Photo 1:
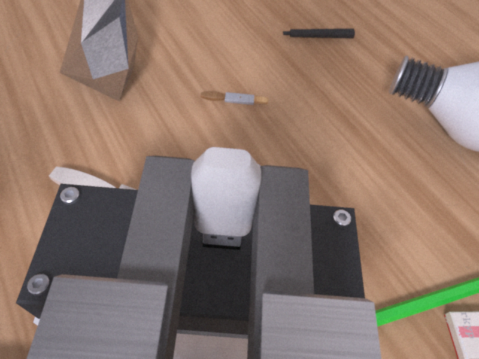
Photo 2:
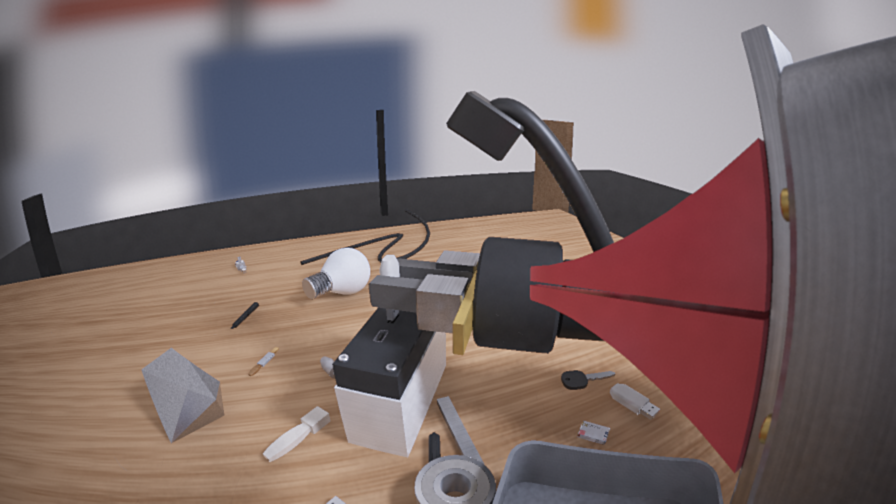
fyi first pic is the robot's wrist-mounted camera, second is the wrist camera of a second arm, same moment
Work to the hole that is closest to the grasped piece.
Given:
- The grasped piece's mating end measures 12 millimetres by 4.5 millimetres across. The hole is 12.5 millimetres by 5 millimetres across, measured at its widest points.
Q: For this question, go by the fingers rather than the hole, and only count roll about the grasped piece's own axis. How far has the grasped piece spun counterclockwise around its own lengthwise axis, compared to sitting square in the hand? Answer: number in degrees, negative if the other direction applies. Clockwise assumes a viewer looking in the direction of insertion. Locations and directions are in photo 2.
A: 0
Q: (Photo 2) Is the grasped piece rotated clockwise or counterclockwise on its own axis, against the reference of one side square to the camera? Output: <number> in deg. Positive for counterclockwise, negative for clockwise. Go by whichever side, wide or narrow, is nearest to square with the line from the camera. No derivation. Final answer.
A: -23
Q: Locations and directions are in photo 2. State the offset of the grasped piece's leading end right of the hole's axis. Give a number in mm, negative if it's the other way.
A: 0.0
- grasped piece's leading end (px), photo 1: (222, 238)
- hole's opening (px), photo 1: (222, 241)
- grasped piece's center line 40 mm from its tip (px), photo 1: (226, 168)
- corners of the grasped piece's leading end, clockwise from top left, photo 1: (204, 231), (241, 234), (240, 246), (203, 243)
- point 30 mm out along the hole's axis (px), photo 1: (225, 194)
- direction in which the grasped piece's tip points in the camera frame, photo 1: [-0.06, 0.55, 0.83]
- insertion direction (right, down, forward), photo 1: [-0.06, 0.55, 0.83]
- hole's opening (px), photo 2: (393, 318)
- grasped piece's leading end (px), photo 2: (393, 316)
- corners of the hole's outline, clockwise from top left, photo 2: (393, 313), (399, 314), (393, 323), (386, 322)
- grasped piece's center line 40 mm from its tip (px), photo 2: (388, 263)
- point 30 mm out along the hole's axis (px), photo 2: (390, 280)
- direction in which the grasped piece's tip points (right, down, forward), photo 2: [0.01, 0.93, 0.36]
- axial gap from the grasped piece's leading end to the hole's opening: 2.1 mm
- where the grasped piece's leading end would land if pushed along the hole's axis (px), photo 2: (393, 318)
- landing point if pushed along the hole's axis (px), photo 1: (222, 241)
